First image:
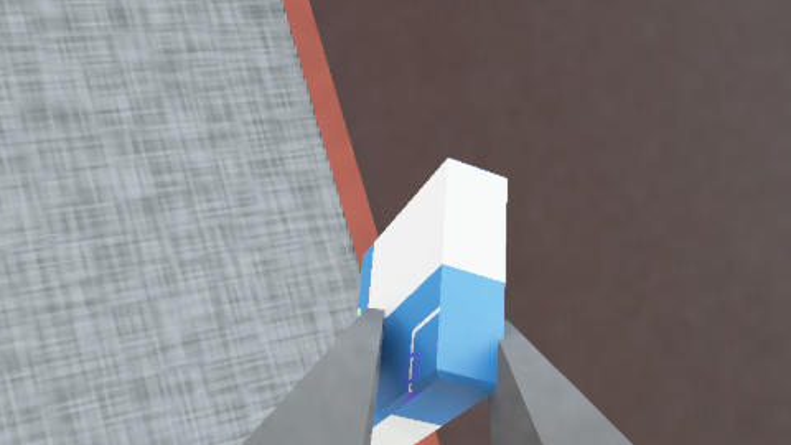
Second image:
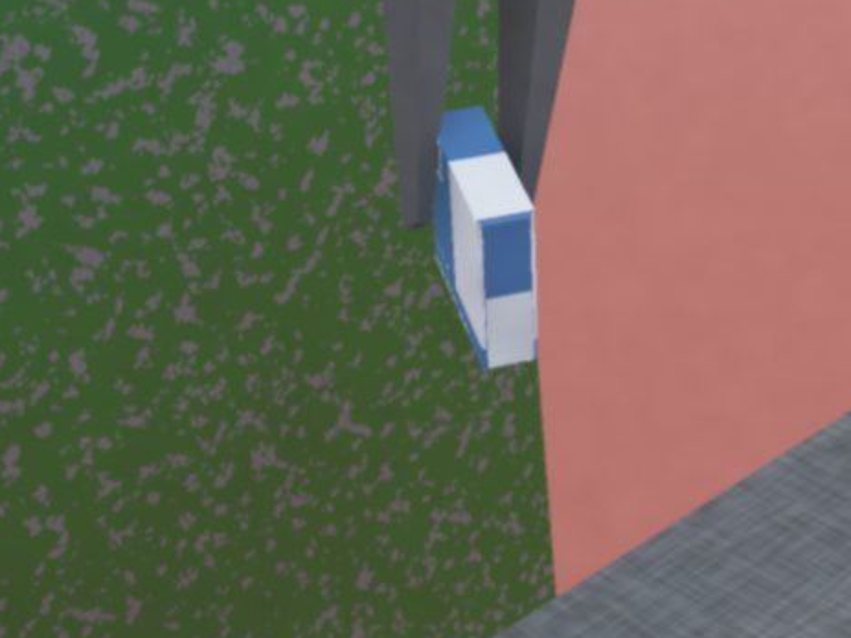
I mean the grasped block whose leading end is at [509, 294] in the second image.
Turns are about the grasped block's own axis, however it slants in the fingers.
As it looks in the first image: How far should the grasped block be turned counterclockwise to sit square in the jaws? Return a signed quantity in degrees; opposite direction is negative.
22

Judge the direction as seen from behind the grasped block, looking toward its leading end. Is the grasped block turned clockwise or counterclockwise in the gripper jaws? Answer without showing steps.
clockwise

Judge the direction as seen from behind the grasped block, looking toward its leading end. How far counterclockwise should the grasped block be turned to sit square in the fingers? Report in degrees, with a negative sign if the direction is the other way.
22
